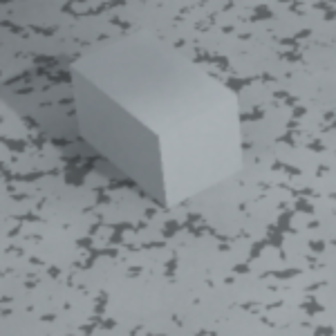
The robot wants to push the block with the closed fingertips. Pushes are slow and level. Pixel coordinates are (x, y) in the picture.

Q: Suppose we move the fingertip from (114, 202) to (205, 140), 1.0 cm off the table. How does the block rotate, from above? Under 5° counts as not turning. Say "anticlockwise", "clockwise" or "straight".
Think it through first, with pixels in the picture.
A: In the picture, it goes mostly right.
The center of mass is at (156, 116). Projected to the push's height, it's at (158, 132).
The push's line passes below the center of mass.
Pushing right, below the center of mass, turns it counterclockwise.
Answer: anticlockwise
